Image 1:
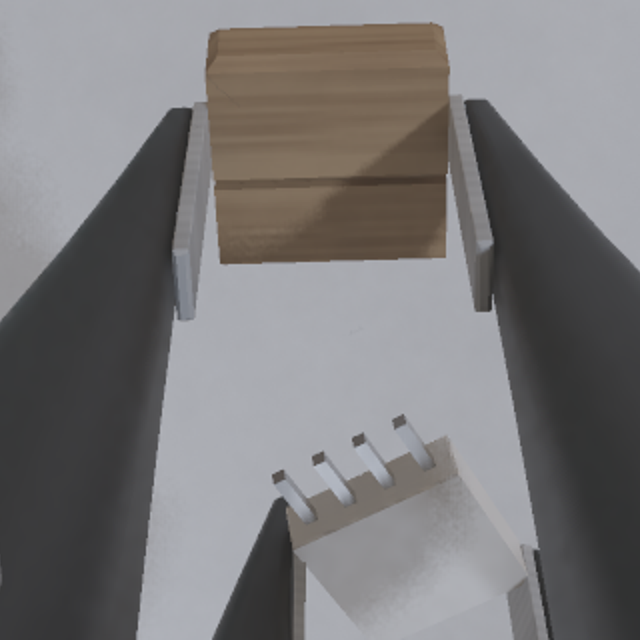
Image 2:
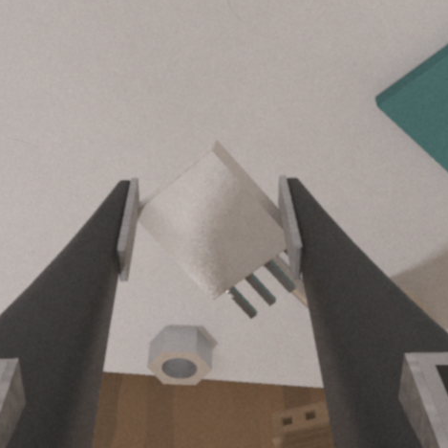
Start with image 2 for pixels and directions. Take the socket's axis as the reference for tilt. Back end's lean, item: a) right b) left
b

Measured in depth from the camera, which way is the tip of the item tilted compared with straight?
Toward the camera

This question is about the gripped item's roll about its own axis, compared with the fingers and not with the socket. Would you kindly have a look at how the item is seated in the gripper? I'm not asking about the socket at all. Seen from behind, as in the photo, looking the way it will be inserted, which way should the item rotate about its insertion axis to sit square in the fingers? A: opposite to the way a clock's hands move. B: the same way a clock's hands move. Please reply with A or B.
A

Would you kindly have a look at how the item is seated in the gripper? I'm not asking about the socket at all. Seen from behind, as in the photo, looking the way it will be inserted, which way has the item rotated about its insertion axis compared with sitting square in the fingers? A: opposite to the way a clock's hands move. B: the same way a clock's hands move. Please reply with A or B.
B

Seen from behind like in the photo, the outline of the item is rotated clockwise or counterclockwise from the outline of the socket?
clockwise

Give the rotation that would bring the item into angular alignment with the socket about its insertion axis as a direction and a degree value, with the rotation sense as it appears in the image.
anticlockwise 7.8 deg
